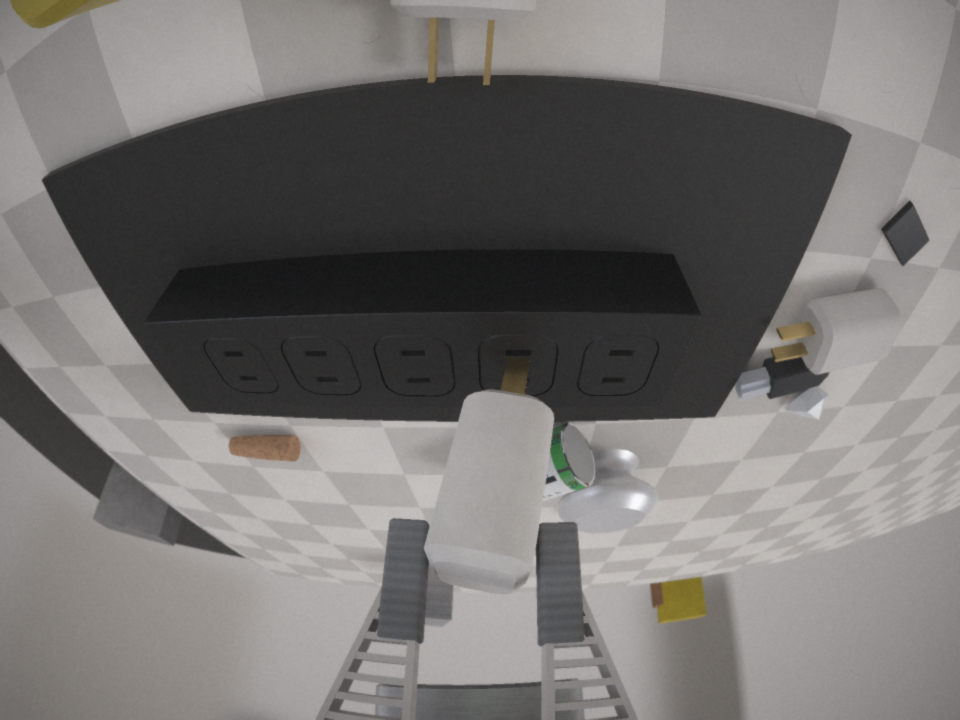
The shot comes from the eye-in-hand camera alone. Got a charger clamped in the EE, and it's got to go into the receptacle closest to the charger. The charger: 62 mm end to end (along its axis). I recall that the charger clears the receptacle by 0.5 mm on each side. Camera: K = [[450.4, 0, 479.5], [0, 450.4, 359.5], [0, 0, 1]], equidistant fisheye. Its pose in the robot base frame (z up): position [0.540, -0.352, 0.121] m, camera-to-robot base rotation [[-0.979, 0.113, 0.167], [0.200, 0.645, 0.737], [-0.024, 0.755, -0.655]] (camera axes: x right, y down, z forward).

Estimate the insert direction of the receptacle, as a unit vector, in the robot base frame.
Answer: [0.00, 0.00, -1.00]
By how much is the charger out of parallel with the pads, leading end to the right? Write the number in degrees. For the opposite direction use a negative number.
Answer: 10
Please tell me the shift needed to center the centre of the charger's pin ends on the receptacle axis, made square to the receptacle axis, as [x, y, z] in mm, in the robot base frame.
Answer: [0.0, 0.0, 0.0]
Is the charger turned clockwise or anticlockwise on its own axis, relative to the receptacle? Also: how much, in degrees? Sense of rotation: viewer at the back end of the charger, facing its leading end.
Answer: 2° clockwise
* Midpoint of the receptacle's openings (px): (517, 368)
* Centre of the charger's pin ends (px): (517, 372)
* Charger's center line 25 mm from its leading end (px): (503, 444)
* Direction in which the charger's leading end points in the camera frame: [0.20, -0.75, 0.63]
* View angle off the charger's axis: 51°
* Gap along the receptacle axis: 0.0016 m
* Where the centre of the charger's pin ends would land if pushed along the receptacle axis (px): (517, 368)
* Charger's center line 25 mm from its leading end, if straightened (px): (520, 445)
